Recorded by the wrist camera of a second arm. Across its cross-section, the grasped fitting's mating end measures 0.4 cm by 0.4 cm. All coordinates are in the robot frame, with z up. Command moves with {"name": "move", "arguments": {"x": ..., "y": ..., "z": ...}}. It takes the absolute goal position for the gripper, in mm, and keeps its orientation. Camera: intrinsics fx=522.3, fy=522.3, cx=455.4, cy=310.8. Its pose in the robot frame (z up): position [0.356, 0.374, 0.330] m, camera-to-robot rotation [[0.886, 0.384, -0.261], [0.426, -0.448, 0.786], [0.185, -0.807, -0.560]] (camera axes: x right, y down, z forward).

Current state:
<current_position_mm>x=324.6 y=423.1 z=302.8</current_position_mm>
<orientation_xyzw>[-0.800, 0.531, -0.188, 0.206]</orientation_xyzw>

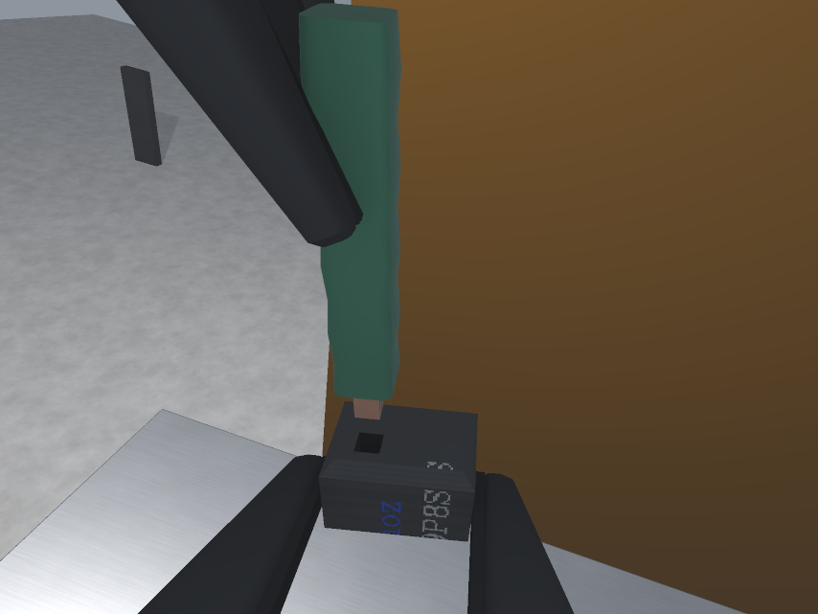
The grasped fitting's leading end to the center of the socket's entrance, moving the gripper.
{"name": "move", "arguments": {"x": 324.6, "y": 424.5, "z": 293.5}}
